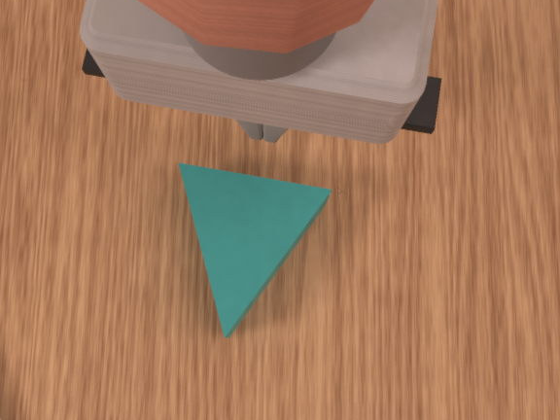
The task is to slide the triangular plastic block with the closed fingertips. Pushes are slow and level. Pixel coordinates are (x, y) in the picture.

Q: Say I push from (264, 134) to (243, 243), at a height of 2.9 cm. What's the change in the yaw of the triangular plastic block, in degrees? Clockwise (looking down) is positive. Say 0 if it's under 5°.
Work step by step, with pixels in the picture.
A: In the picture, it goes mostly down.
The center of mass is at (246, 234).
The push's line passes through the center of mass.
Pushing down, through the center of mass, slides it with almost no turn.
Answer: 0
